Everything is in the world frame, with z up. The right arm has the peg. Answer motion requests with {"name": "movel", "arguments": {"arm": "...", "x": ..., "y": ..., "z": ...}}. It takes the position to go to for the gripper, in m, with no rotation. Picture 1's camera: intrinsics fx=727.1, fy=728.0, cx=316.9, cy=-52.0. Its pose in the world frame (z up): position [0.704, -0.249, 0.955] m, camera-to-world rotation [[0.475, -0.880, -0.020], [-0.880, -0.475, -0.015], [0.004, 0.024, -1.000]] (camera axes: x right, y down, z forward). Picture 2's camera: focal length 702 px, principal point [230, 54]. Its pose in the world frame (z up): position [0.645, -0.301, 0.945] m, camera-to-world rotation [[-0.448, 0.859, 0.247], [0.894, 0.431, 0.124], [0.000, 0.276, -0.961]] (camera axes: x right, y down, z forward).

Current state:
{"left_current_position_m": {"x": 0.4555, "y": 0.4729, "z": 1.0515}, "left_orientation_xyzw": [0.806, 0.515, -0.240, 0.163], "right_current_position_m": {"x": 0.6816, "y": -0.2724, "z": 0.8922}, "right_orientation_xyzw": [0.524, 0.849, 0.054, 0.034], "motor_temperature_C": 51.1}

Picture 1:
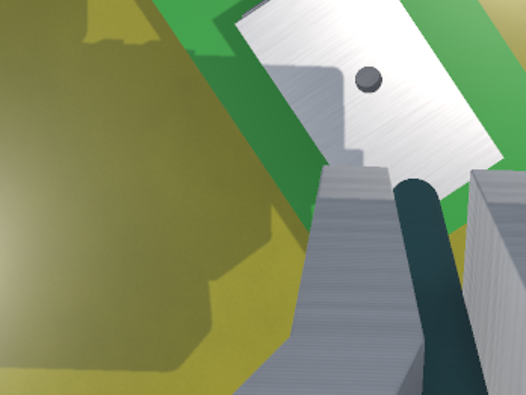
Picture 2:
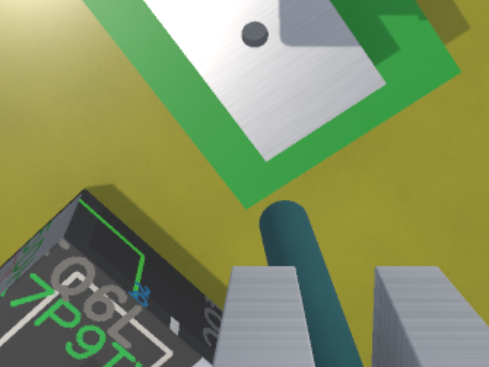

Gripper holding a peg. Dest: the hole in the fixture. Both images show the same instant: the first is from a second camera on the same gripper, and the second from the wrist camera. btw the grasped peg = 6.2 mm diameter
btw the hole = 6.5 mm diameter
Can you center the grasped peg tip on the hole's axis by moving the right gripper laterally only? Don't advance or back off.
{"name": "movel", "arguments": {"arm": "right", "x": 0.6800, "y": -0.2741, "z": 0.8922}}
